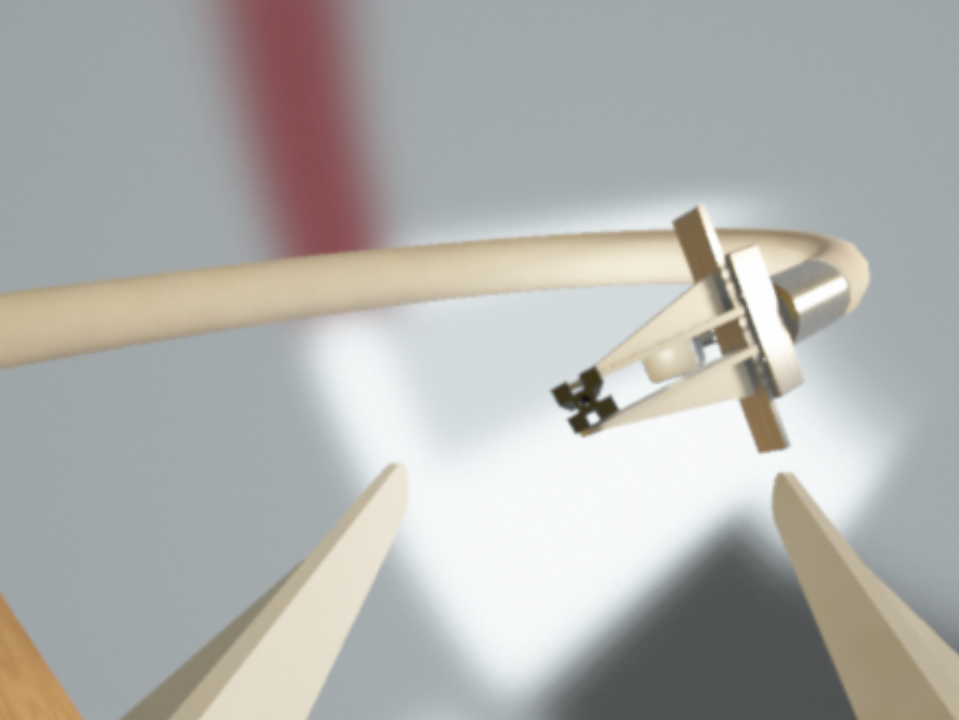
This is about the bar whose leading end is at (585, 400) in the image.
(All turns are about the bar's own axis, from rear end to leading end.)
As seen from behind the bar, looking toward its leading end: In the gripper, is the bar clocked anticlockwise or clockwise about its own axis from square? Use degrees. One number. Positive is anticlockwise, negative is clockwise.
-7
